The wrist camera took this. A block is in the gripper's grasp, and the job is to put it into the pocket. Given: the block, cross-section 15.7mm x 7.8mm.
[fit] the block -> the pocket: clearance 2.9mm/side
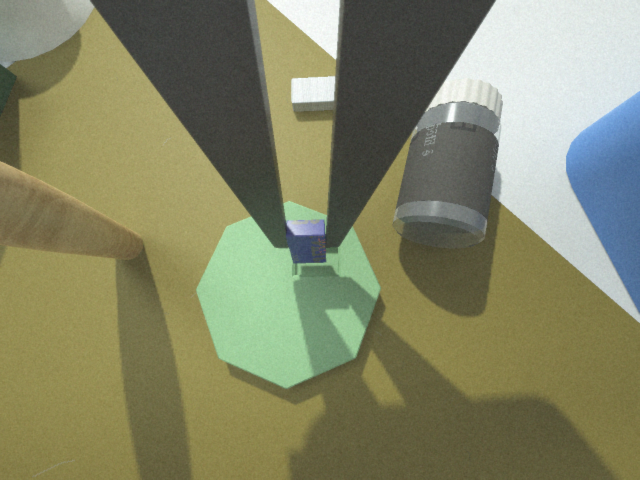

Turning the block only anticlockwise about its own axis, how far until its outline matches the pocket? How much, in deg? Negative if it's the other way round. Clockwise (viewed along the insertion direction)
-1
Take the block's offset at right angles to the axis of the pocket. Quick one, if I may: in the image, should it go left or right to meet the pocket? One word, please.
right
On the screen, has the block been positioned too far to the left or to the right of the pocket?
It has been positioned too far to the left.
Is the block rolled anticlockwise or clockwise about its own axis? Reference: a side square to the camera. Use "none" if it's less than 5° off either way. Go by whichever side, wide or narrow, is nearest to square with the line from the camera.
Clockwise
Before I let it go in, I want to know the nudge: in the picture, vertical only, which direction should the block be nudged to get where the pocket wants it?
Down
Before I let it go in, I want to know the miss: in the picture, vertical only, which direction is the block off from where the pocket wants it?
Up
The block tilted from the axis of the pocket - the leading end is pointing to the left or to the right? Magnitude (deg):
1° right
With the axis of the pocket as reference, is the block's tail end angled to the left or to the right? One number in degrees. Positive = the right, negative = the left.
-1
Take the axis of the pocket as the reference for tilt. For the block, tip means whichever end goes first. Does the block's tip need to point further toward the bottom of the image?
No
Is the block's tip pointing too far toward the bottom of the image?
Yes
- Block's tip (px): [309, 256]
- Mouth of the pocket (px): [316, 260]
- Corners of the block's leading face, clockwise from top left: [293, 249], [326, 248], [326, 263], [293, 263]
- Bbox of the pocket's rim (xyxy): [294, 246, 338, 274]
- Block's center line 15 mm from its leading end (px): [307, 240]
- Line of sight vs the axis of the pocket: 9°
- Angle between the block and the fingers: 3°
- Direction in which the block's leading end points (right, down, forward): [0.04, 0.48, 0.88]
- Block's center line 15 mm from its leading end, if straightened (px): [307, 250]
